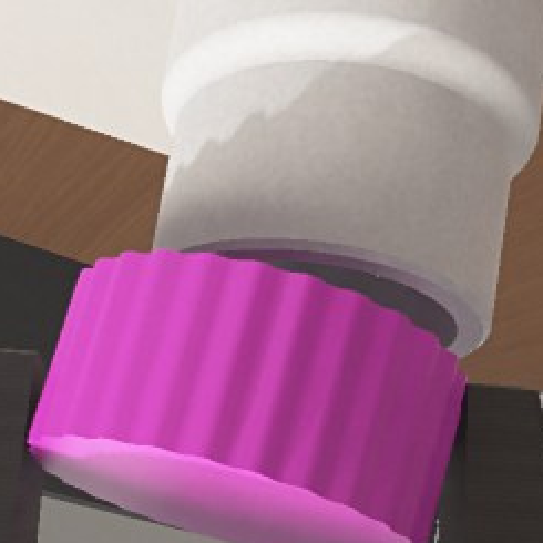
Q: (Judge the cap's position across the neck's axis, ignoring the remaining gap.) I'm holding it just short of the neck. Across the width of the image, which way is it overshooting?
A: To the left.

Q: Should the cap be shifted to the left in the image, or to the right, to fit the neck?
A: It should be shifted to the right.

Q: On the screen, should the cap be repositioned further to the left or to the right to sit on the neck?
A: It should be repositioned further to the right.

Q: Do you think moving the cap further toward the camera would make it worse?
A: Yes

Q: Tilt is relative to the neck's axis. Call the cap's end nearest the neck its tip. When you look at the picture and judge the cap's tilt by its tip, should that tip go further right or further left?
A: The tip should go further left.
